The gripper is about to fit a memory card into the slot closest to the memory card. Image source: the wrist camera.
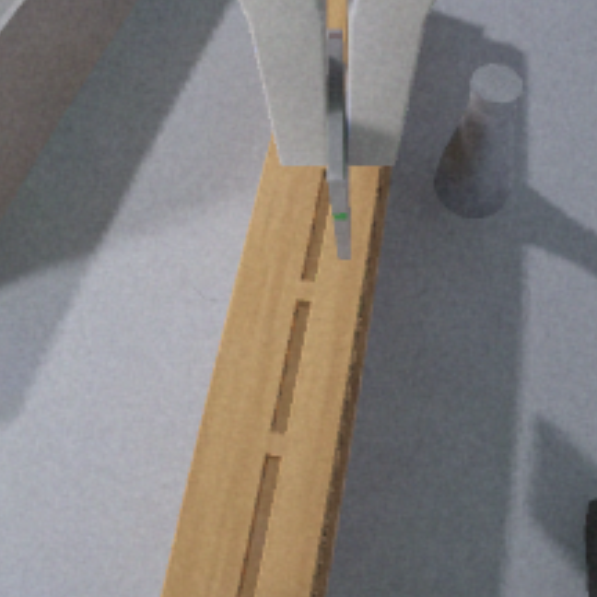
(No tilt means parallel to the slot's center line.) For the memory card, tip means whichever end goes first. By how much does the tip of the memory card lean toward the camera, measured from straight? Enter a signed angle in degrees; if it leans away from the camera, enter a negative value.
-10°

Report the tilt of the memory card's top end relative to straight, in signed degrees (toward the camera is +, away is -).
+10°

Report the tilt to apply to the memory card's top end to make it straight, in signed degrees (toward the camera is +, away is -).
-10°

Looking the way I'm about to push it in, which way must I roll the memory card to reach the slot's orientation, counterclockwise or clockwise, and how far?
Clockwise, 9°.

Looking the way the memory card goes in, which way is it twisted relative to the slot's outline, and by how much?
Counterclockwise, 9°

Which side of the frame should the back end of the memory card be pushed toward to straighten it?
Right

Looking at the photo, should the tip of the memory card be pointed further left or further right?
It should be pointed further left.

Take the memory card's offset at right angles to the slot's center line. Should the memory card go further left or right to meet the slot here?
left

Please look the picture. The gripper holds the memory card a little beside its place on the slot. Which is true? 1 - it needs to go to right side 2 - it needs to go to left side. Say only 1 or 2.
2
